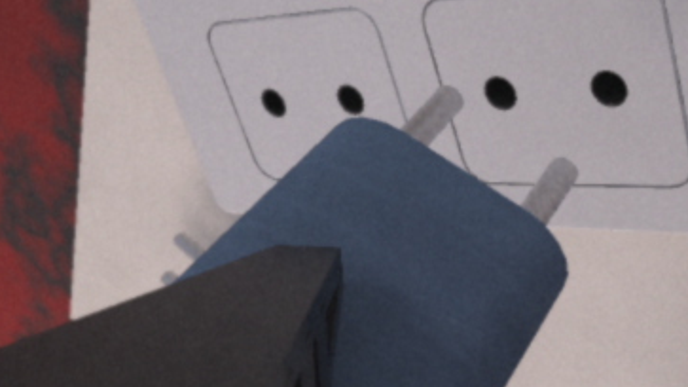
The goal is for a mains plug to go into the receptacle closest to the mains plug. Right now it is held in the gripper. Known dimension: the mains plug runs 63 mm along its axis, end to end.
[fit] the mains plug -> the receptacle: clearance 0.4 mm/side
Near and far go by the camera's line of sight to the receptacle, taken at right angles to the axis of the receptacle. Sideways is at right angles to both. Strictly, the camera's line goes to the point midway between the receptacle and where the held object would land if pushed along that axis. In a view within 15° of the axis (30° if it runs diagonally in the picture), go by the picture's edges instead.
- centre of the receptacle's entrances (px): (552, 91)
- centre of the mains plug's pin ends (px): (508, 131)
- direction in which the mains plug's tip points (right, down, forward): [0.43, -0.56, 0.71]
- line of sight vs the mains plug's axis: 46.7 degrees
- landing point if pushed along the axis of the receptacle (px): (551, 91)

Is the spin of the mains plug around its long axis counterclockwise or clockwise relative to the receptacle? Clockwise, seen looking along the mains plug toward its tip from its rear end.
clockwise

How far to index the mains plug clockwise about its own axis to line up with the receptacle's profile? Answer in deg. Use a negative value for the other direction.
-40.2

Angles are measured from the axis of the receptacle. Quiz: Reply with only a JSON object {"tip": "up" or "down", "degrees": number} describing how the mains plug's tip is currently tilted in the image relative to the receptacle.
{"tip": "up", "degrees": 6.4}

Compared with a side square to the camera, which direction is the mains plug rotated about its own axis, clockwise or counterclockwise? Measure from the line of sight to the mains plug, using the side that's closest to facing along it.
counterclockwise

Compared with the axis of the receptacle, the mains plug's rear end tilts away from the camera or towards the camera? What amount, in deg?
6.4 degrees away

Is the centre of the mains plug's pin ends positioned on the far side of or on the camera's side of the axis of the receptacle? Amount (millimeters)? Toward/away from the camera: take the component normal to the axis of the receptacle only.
0.2 mm to the far side
